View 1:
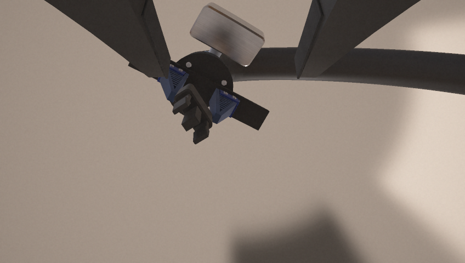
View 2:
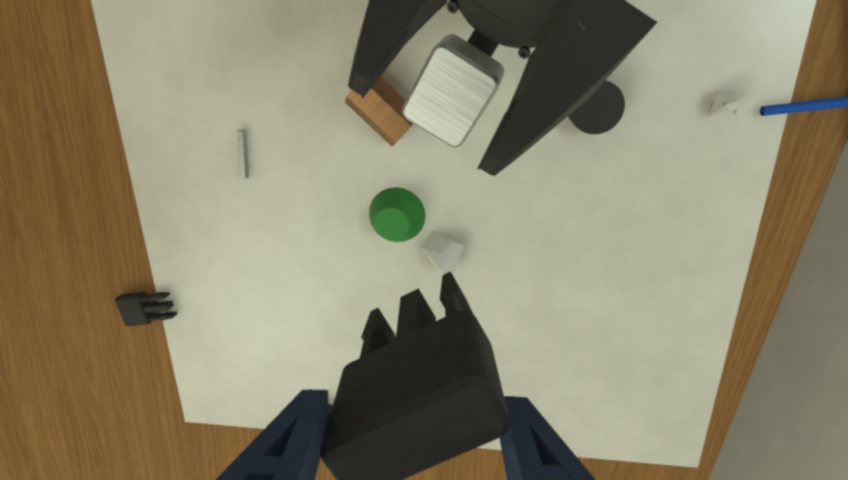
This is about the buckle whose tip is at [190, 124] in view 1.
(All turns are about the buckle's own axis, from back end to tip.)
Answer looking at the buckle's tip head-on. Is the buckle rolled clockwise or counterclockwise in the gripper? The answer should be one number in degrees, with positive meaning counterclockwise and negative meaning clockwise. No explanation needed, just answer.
-31
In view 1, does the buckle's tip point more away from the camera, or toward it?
Toward
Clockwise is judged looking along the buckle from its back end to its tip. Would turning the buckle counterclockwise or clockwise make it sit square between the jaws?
Clockwise
